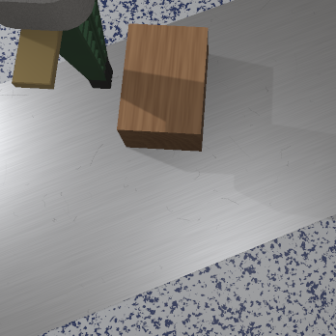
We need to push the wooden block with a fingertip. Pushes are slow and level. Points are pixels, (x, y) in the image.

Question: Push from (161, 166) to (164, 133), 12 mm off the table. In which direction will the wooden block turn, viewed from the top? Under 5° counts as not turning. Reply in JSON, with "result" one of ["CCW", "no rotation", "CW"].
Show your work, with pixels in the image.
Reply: In the image, it goes mostly up.
The center of mass is at (166, 88). Projected to the push's height, it's at (167, 93).
The push's line passes through the center of mass.
Pushing up, through the center of mass, slides it with almost no turn.
Answer: {"result": "no rotation"}
